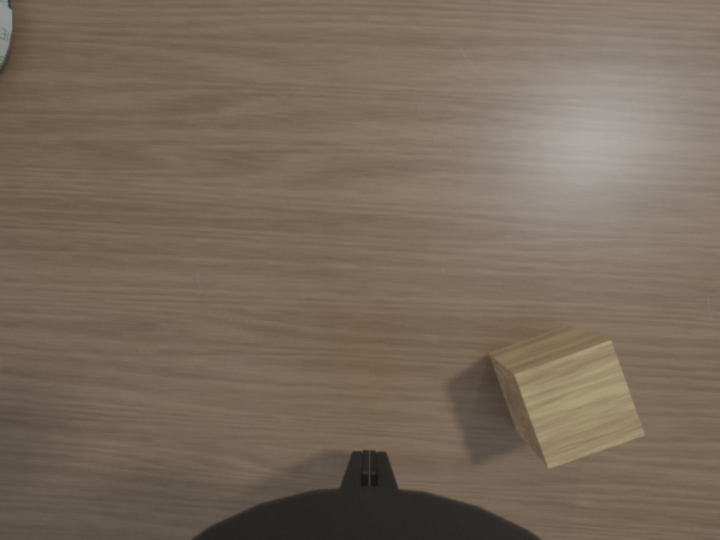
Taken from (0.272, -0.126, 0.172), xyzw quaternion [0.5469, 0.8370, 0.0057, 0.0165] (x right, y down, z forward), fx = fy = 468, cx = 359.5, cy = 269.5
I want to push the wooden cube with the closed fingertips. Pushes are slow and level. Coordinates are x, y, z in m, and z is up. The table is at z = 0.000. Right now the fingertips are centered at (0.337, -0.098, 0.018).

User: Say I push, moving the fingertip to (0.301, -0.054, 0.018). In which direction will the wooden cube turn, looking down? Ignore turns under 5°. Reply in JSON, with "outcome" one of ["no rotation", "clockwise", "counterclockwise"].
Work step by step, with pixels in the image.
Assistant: The push goes from (369, 472) to (536, 428).
In the image, it goes mostly right.
The center of mass is at (559, 390).
The push's line passes below the center of mass.
Pushing right, below the center of mass, turns it counterclockwise.
Answer: {"outcome": "counterclockwise"}
